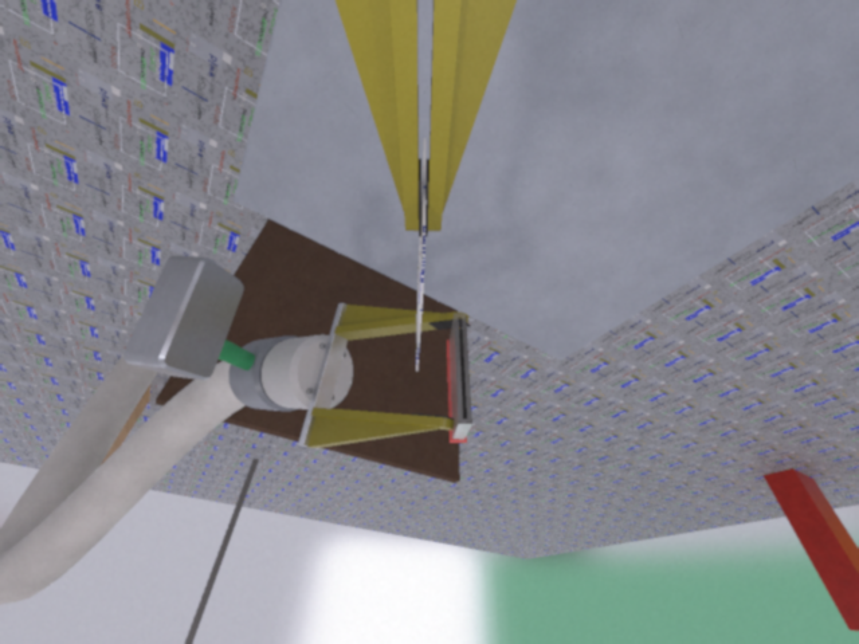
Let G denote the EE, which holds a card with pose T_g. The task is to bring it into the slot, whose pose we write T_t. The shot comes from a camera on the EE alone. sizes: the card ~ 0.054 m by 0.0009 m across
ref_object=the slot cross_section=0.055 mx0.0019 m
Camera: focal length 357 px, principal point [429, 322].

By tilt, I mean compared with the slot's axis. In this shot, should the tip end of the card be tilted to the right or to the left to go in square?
It should be tilted to the right.
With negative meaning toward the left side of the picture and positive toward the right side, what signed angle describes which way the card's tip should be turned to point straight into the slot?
+1.7°
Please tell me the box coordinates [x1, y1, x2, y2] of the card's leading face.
[416, 282, 419, 368]
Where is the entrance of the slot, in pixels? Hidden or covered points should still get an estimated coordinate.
[462, 364]
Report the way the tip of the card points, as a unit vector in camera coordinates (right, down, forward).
[-0.05, 0.48, 0.87]
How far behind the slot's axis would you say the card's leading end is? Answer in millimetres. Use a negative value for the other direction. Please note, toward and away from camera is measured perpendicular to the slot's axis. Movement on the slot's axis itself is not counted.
19
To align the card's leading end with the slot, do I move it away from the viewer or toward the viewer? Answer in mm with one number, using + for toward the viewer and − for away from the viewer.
19
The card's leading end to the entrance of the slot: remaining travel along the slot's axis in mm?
3 mm
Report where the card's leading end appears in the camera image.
[417, 322]
